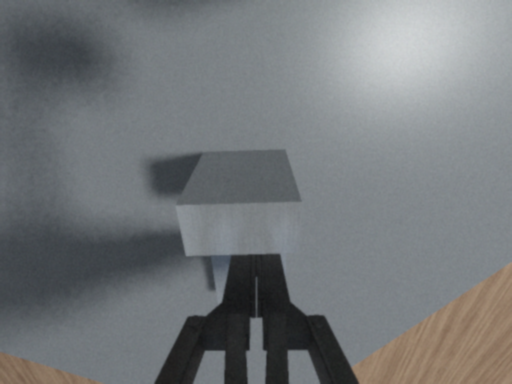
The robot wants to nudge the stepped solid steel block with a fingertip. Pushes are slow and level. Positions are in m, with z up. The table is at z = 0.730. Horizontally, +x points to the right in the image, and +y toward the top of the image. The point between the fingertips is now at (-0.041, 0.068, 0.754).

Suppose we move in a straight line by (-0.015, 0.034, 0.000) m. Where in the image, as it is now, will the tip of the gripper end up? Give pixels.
(223, 199)

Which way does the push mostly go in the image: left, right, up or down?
up

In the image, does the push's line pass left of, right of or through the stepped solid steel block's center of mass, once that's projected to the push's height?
Through it

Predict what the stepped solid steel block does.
It slides along with almost no turn.
